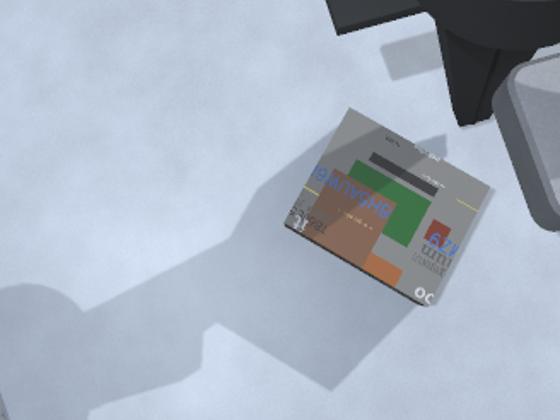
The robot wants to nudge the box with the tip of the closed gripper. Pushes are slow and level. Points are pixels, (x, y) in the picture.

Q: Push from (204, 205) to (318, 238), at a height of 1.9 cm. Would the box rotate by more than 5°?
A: Yes.
